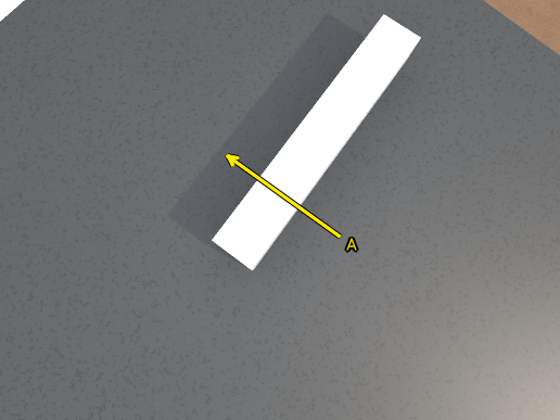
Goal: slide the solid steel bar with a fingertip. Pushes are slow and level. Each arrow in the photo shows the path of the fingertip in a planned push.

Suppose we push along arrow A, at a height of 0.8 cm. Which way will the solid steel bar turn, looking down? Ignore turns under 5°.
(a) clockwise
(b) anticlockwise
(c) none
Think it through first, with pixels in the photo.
The push goes from (339, 236) to (228, 156).
In the photo, it goes mostly left.
The center of mass is at (318, 141).
The push's line passes below the center of mass.
Pushing left, below the center of mass, turns it clockwise.
Answer: a
